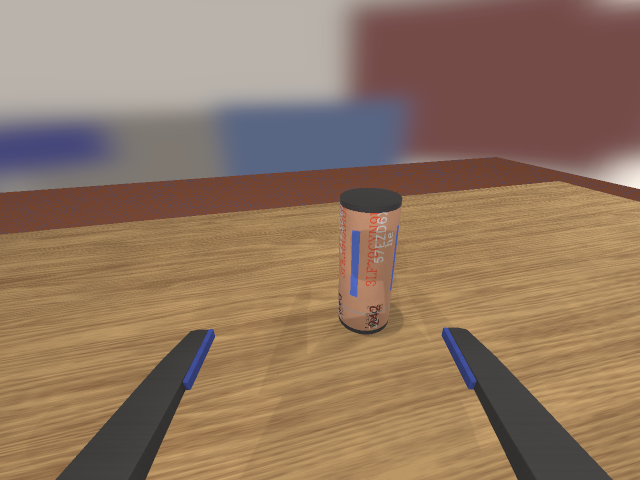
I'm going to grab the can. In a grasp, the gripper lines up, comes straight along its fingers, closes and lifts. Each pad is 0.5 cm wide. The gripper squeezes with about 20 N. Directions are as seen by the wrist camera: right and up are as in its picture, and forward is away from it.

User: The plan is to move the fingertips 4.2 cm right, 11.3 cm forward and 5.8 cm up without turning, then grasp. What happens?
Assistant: It's held firmly, and lifts cleanly.

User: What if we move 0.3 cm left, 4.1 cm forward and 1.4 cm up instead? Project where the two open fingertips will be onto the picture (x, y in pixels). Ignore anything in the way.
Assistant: [235, 287] and [407, 286]

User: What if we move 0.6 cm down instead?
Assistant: [214, 345] and [441, 344]
